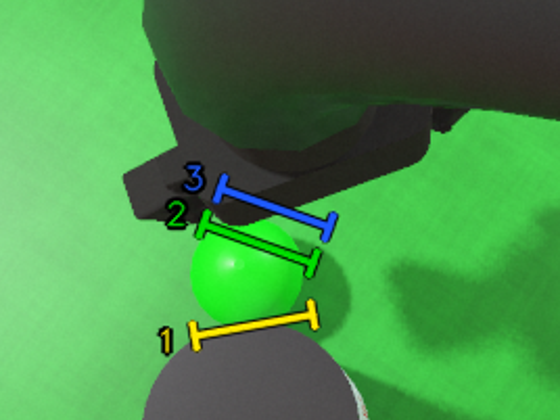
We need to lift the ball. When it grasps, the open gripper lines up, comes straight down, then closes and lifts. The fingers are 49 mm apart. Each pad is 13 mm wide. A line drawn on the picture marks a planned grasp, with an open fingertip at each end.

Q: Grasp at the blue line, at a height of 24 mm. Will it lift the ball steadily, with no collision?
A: No.
